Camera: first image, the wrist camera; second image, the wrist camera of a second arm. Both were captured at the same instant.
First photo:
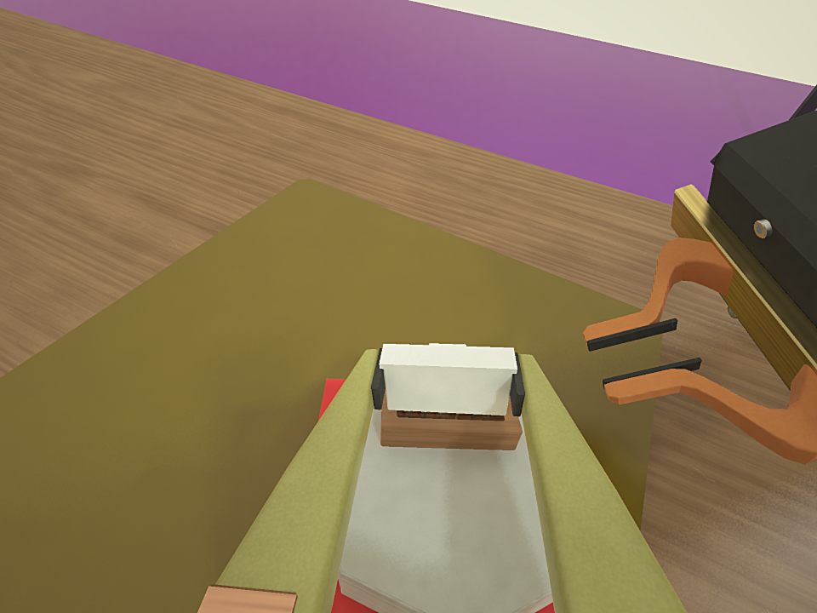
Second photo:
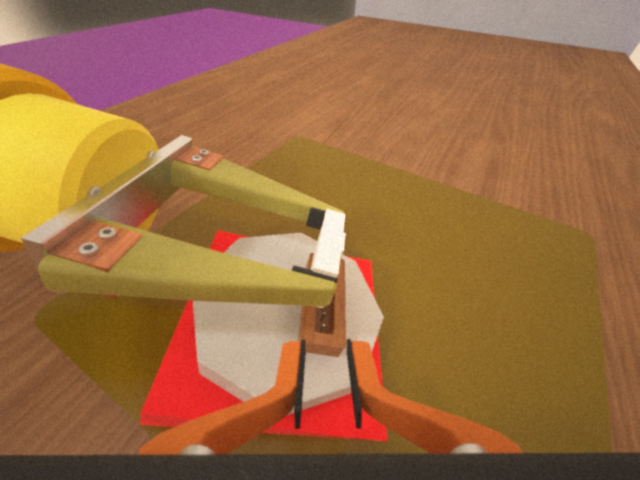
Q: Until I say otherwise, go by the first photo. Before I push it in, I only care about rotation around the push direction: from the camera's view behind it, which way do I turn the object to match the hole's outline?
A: Counterclockwise
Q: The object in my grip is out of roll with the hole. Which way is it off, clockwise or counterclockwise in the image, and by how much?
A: Clockwise, by 7°.
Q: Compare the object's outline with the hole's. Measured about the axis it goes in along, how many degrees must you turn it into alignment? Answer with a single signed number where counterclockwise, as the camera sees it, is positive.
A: +7 degrees
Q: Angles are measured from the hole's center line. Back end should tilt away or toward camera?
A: away
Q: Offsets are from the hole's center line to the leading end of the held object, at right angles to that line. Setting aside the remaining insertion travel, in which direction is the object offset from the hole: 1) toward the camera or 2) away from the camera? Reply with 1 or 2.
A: 1
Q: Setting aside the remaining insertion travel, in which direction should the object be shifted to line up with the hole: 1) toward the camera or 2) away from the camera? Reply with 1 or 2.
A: 2
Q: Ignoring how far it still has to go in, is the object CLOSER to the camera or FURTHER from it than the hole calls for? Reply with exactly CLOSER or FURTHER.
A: CLOSER
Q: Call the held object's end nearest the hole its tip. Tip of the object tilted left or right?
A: Right
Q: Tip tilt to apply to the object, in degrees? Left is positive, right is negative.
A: +7°
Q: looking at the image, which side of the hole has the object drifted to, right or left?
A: left
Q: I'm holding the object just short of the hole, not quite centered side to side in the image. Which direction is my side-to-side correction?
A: Rightward.
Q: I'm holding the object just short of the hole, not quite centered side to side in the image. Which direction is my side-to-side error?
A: Leftward.
